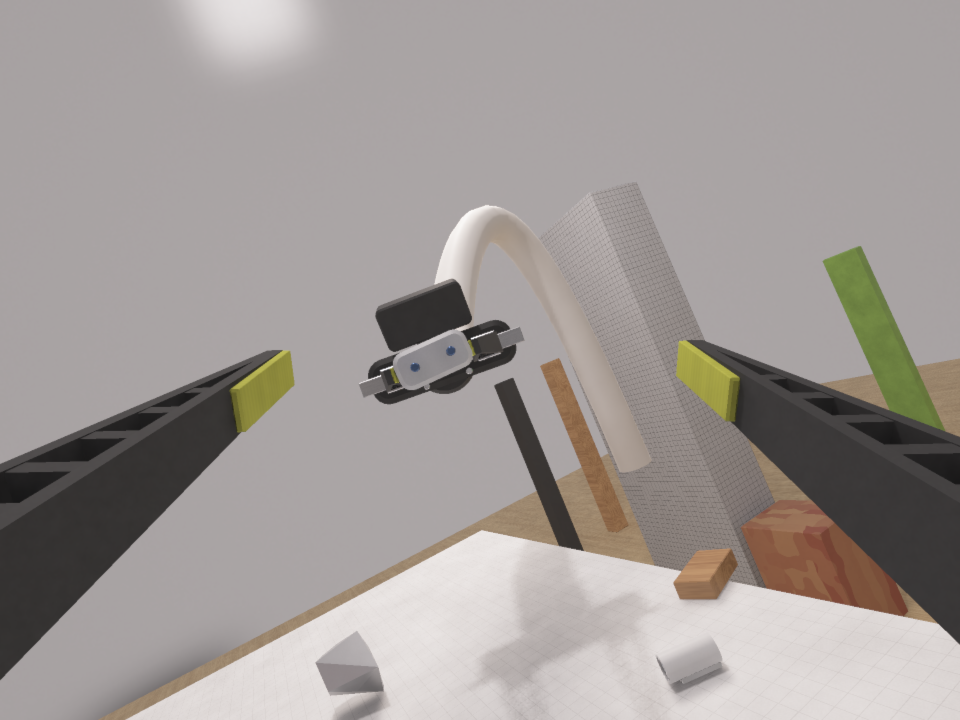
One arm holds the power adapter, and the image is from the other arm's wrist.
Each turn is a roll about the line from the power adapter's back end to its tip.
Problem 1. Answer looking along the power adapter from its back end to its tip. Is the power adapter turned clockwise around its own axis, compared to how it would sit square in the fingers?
yes
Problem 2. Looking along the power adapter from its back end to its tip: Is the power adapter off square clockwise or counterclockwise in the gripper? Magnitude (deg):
clockwise, 5 deg
